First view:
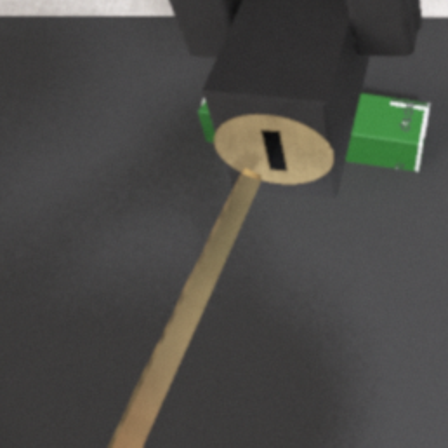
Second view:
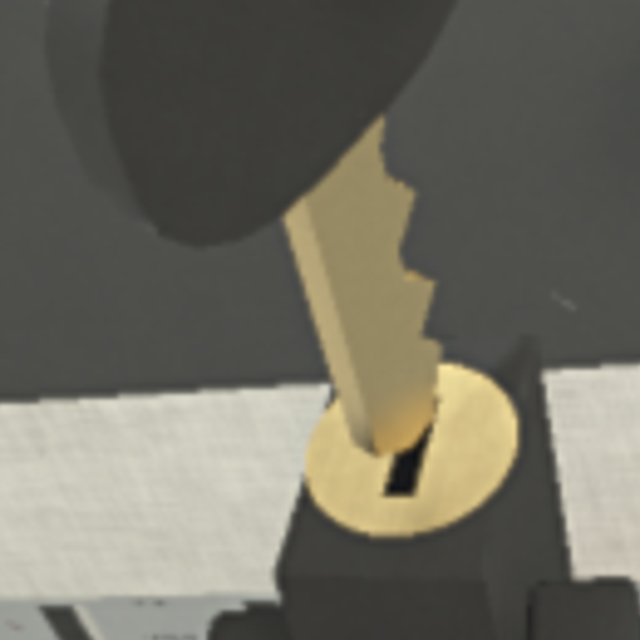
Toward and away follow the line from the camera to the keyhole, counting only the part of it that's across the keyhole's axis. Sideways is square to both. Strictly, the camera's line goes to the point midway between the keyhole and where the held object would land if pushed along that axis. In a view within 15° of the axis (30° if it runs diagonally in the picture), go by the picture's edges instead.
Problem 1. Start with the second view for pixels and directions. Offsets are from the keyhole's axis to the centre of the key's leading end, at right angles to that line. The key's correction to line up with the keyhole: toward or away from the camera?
Away
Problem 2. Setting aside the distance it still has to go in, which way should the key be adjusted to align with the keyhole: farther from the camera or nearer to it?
Farther
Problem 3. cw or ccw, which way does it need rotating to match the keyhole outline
ccw
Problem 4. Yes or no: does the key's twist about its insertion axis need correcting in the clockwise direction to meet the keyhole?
No
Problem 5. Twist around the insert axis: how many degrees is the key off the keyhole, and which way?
25°, clockwise
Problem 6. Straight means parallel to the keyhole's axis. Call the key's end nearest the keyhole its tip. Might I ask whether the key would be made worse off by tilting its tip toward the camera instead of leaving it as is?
No
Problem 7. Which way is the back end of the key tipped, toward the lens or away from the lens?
Toward the lens
